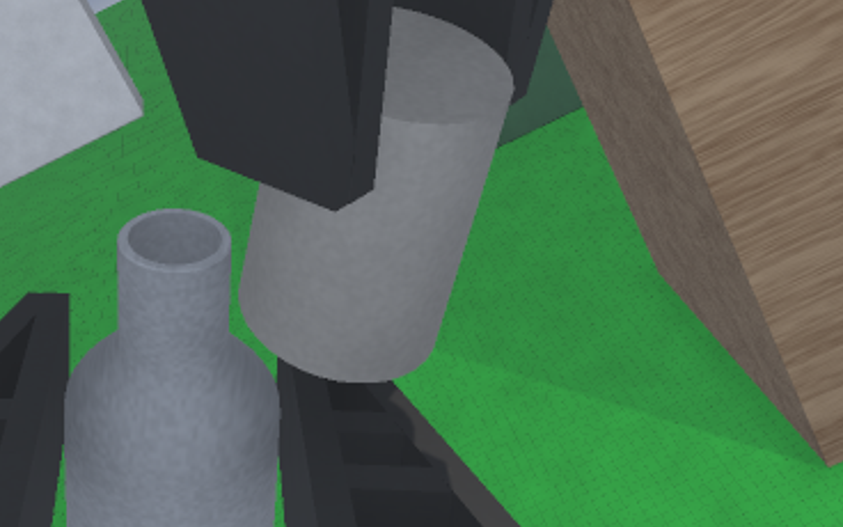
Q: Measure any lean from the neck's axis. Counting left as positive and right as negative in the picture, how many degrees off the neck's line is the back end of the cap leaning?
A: -6.8°
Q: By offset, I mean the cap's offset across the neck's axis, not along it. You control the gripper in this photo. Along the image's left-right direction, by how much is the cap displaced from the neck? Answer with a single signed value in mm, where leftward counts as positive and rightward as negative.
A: -16.2 mm
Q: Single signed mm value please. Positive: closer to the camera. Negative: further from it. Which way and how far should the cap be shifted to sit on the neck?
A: -12.9
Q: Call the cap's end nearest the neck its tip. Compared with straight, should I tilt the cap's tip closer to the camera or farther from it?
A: Closer to the camera.
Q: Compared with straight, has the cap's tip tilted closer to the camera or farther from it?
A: Farther from the camera.
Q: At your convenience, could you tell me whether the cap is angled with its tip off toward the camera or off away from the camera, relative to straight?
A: Away
